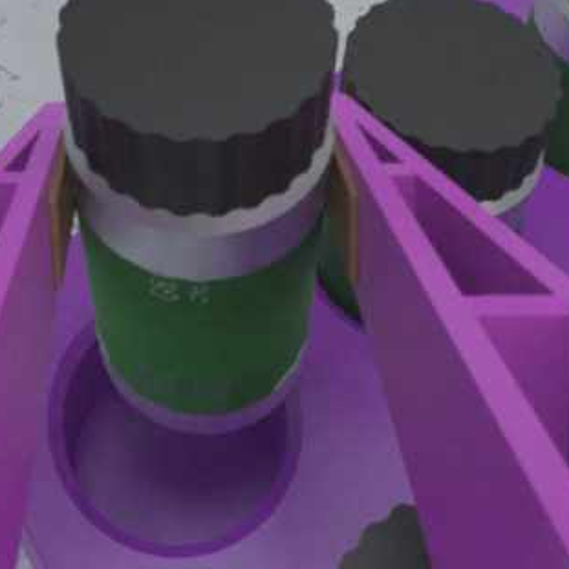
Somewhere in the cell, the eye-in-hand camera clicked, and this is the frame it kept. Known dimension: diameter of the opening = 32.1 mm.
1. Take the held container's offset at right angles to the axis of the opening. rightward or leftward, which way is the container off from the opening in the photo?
rightward

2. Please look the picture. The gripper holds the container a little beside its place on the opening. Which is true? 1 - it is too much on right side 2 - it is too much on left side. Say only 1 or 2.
1

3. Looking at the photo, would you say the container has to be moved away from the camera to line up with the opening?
No

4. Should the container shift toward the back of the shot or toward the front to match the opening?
Toward the front

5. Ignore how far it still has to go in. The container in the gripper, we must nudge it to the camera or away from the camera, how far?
To the camera, 6.5 mm.
